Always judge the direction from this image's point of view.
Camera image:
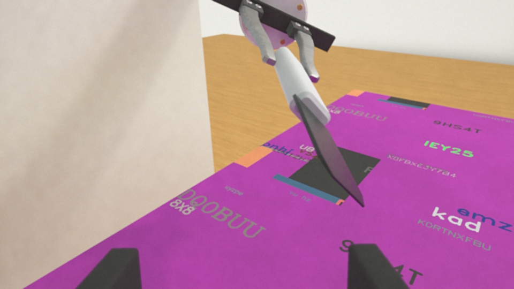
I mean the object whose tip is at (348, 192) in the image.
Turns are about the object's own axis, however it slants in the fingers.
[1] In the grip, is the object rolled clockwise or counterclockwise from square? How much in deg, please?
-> clockwise, 25°
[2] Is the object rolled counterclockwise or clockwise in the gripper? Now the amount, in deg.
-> clockwise, 25°
